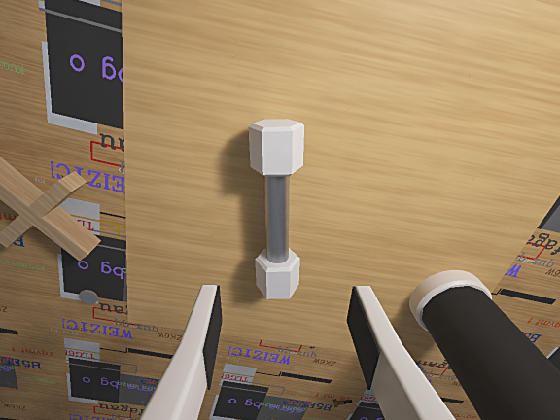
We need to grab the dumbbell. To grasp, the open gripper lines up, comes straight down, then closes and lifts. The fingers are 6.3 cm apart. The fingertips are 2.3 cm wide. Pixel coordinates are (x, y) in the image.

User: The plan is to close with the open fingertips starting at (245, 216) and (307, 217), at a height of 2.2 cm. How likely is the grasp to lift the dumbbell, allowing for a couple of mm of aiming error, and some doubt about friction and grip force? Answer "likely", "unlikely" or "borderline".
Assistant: borderline
